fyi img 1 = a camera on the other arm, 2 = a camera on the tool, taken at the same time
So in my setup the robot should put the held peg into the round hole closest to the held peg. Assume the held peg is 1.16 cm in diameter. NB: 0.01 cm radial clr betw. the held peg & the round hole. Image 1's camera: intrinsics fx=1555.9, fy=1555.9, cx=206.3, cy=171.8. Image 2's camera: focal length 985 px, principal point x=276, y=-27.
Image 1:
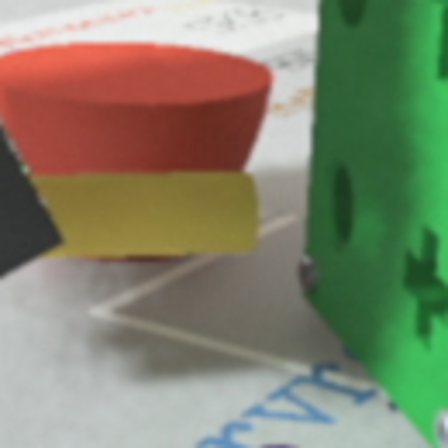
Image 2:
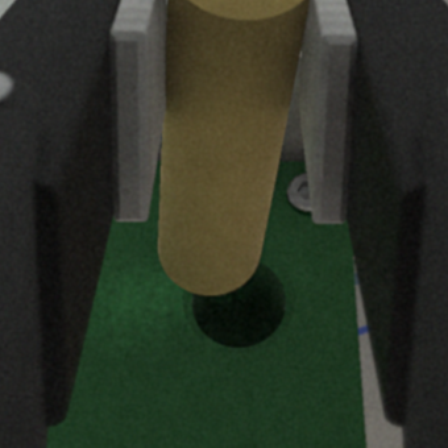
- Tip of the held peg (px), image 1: x=249, y=211
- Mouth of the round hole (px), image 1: x=337, y=205
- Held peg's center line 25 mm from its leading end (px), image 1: x=75, y=216
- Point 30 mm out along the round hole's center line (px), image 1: x=138, y=213
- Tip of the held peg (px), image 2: x=209, y=246
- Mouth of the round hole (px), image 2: x=239, y=297
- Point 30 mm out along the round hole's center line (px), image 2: x=243, y=167
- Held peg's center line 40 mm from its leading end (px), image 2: x=236, y=16
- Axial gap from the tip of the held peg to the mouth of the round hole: 15 mm
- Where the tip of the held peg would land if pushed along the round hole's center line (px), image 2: x=210, y=302
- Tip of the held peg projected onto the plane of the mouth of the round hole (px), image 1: x=345, y=207
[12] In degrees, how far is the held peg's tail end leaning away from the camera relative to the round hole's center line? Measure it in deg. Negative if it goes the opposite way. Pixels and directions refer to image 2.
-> 0
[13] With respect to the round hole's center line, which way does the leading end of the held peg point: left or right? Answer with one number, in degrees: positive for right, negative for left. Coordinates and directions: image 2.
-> -4
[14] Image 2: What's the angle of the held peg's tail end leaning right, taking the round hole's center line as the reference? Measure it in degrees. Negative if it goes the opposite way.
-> 4
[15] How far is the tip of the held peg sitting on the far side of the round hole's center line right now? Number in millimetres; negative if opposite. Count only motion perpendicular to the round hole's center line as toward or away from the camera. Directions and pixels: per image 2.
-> -1
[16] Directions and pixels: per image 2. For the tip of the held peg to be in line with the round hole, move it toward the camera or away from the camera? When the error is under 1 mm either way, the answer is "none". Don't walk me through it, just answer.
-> none
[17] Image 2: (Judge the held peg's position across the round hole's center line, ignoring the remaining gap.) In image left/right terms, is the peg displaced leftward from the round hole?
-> Yes
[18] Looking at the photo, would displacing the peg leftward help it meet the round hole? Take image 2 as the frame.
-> No
